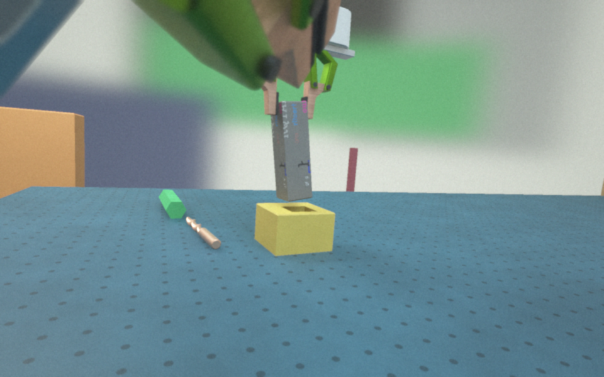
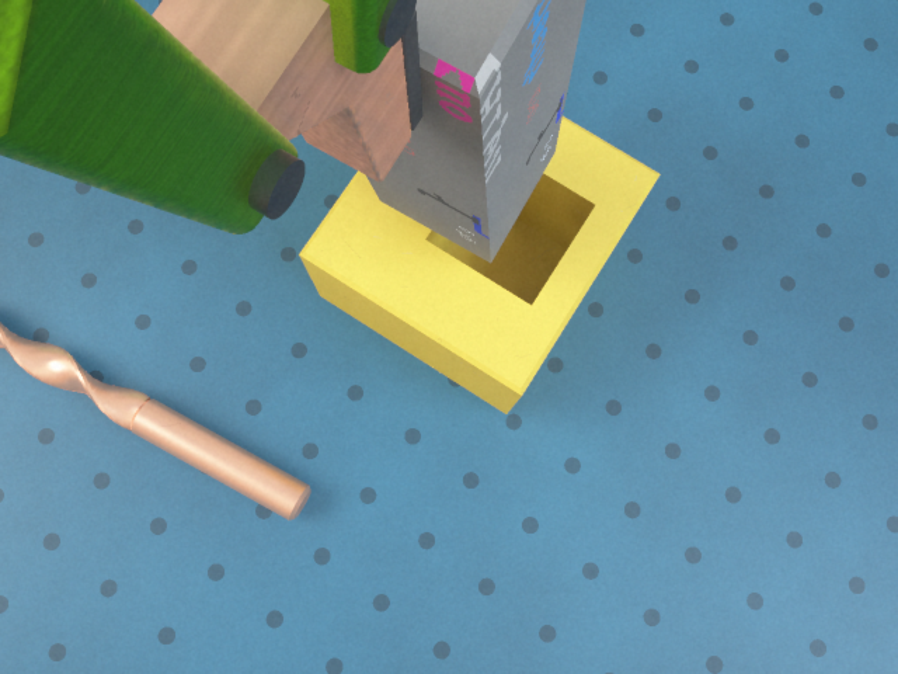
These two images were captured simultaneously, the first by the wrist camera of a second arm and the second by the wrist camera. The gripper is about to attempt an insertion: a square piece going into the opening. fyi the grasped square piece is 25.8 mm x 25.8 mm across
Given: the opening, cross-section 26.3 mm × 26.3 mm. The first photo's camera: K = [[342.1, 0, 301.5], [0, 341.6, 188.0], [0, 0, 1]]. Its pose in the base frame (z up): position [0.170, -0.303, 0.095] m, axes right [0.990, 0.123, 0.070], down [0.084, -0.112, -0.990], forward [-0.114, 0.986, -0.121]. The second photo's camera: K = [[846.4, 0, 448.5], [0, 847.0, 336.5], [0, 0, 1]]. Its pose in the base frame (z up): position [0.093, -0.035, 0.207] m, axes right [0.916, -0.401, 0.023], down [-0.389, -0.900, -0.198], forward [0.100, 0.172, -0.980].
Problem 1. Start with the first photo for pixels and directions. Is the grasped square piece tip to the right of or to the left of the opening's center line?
left

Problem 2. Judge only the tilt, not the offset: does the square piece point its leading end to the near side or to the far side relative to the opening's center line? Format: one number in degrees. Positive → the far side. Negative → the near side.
3

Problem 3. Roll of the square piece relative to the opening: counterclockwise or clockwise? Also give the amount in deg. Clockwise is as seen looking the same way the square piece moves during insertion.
2° counterclockwise

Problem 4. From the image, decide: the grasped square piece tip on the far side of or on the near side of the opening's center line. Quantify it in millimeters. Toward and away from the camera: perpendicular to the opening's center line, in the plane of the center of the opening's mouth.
10.3 mm to the far side

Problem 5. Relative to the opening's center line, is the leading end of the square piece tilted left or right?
right

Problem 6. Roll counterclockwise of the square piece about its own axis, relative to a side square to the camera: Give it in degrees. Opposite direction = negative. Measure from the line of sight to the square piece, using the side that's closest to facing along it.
27
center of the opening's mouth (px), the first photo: [298, 208]
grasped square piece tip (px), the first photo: [294, 198]
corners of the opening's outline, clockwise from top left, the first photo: [280, 206], [304, 206], [317, 211], [292, 212]
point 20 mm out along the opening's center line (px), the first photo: [300, 187]
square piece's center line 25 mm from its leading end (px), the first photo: [292, 172]
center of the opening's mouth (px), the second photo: [511, 222]
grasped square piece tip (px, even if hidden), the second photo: [467, 178]
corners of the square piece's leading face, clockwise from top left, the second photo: [446, 102], [546, 156], [488, 256], [389, 200]
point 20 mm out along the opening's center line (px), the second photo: [521, 187]
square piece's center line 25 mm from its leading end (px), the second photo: [461, 138]
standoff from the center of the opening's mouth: 8.5 mm
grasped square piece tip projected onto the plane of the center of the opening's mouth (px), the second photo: [465, 193]
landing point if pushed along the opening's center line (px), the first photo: [293, 206]

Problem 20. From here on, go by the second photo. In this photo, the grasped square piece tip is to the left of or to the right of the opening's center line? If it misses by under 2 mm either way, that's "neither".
left

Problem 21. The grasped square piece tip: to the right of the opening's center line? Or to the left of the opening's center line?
left
